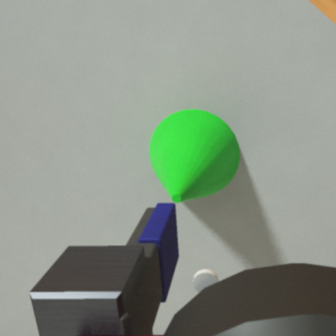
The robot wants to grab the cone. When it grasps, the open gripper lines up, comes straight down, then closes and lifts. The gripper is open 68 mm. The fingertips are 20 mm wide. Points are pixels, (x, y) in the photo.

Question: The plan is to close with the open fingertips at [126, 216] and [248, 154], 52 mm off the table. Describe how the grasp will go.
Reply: It's held firmly, and lifts cleanly.
